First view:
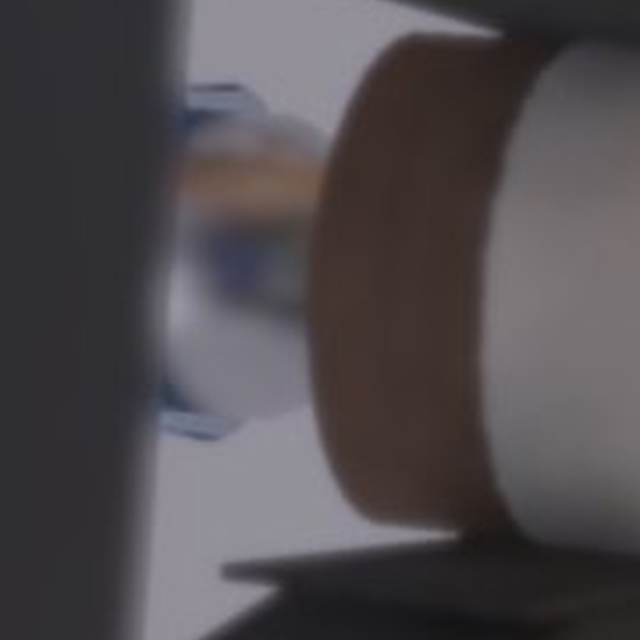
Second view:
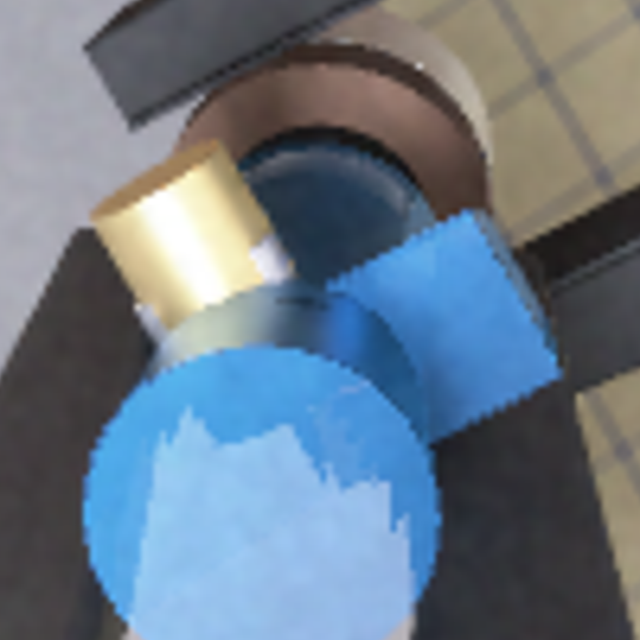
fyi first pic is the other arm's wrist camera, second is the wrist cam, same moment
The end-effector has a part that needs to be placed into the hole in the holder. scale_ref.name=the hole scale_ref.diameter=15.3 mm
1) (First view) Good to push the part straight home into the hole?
Yes. It's lined up and straight, so guide it straight in.
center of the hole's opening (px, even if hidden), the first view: (411, 280)
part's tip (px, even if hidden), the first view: (355, 273)
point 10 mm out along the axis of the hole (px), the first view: (222, 263)
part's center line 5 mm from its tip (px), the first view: (260, 266)
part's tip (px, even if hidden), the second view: (319, 241)
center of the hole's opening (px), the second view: (321, 231)
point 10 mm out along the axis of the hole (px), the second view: (312, 272)
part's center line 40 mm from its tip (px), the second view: (275, 450)
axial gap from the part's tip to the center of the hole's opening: 2.9 mm
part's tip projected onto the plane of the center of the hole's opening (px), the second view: (321, 229)
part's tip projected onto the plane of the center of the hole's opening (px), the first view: (411, 278)

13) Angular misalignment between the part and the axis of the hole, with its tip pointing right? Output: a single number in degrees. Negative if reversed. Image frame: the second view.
0

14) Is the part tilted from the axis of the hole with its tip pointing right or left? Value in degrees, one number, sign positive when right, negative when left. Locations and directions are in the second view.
0
